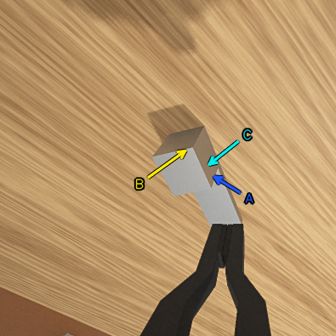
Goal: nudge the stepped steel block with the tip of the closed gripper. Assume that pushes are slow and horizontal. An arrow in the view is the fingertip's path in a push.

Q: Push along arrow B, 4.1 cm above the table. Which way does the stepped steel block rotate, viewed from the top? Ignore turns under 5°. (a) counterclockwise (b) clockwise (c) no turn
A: b

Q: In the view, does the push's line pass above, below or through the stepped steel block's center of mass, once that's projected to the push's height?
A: Above it

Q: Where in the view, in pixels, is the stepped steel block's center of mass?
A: (198, 173)

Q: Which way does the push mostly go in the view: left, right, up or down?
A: right

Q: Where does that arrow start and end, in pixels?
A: From (148, 177) to (185, 150)
